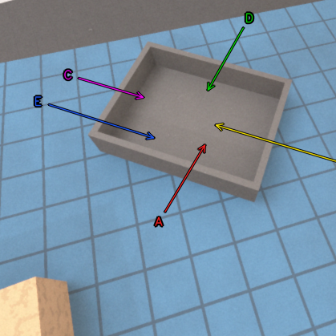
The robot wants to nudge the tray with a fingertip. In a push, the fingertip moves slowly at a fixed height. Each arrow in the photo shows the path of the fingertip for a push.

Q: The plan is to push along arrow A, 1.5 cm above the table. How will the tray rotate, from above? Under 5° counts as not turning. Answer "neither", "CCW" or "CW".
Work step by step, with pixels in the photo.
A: The push goes from (165, 211) to (204, 145).
In the photo, it goes mostly up.
The center of mass is at (197, 118). Projected to the push's height, it's at (196, 111).
The push's line passes right of the center of mass.
Pushing up, right of the center of mass, turns it counterclockwise.
Answer: CCW
